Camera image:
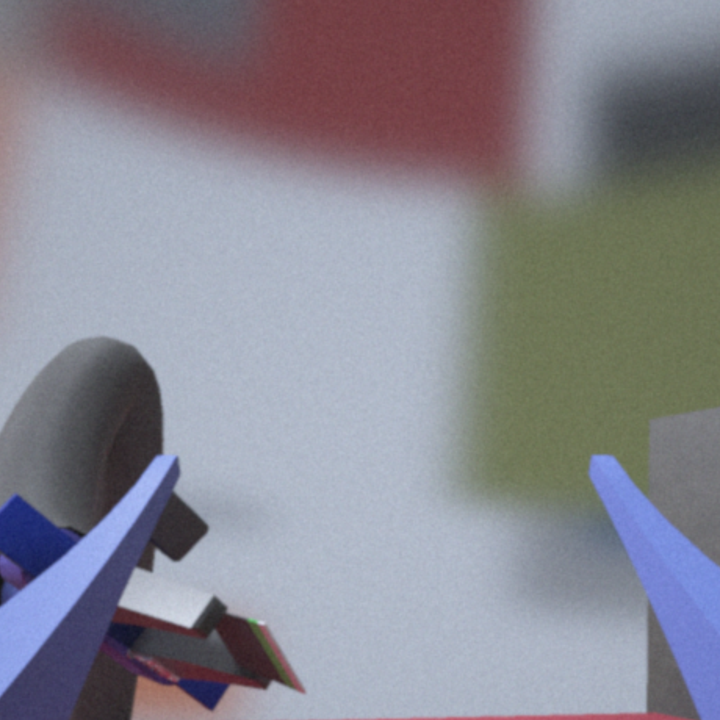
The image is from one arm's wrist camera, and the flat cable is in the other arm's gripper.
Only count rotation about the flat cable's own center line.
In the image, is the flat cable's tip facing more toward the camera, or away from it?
Toward

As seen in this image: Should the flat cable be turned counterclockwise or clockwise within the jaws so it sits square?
Counterclockwise
